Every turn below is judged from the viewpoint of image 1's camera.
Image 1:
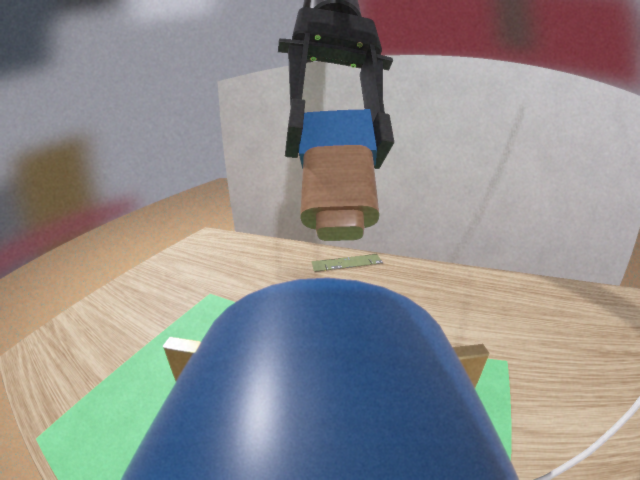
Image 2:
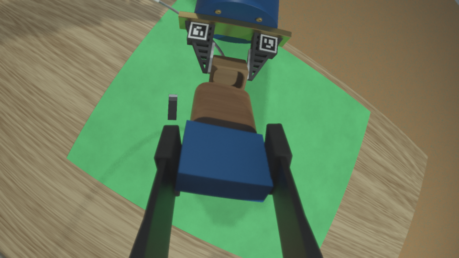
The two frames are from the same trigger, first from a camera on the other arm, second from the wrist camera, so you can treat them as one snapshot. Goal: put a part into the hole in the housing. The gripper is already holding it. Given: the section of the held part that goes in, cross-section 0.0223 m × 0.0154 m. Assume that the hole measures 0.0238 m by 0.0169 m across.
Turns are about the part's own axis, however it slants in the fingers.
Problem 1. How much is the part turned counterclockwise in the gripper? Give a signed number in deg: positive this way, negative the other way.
15.3

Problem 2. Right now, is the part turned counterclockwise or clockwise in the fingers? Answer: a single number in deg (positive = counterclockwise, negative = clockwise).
15.3

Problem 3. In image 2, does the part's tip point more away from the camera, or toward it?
away
